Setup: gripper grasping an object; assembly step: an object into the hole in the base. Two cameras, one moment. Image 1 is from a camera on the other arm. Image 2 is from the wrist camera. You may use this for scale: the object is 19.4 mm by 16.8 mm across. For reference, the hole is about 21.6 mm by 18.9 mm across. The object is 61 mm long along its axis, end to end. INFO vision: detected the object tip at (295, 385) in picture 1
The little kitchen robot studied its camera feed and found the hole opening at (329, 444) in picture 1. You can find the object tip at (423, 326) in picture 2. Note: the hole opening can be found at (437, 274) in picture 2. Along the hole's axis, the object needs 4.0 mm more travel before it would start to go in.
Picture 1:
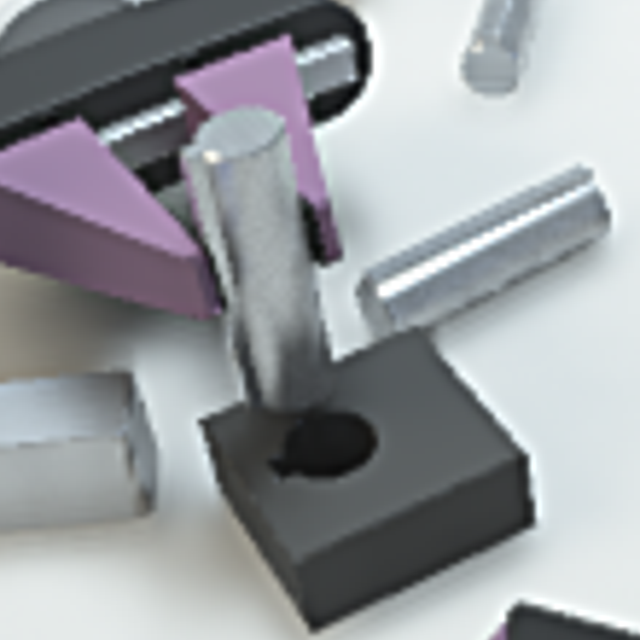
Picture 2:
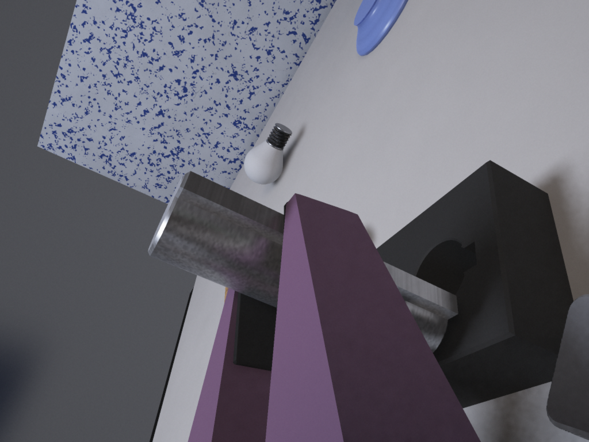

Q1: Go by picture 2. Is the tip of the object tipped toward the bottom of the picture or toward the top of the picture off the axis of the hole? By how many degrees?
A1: 0°
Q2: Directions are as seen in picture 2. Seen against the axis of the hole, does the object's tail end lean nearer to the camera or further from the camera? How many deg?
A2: 0°
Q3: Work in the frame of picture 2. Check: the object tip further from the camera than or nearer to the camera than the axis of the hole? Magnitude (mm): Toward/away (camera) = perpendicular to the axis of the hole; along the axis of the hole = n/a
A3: nearer, 9.5 mm
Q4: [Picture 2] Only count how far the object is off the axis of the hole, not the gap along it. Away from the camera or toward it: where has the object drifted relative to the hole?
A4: Toward it
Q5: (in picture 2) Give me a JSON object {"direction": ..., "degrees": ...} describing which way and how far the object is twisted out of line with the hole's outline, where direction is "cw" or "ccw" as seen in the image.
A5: {"direction": "ccw", "degrees": 2}
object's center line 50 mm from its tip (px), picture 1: (249, 180)
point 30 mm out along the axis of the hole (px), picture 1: (303, 326)
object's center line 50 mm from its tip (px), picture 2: (218, 236)
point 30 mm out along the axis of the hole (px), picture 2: (332, 224)
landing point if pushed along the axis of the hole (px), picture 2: (438, 332)
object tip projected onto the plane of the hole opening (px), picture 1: (299, 399)
